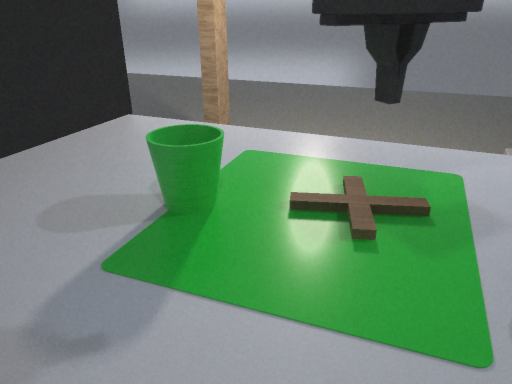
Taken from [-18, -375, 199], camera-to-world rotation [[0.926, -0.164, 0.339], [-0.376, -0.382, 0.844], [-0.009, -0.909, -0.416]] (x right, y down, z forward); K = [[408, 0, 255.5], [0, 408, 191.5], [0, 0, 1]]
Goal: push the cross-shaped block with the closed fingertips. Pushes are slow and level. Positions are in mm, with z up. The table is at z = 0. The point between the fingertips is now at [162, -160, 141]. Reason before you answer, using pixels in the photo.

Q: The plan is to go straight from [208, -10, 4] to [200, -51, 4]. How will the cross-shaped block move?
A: Center of mass: [357, 203]
Path: [320, 192] to [333, 208]
Looking along the push, its line passes 28 mm right of the center of mass.
Pushing on the right turns it counterclockwise.
Answer: It slides, and turns counterclockwise by about 25° (seen from above).
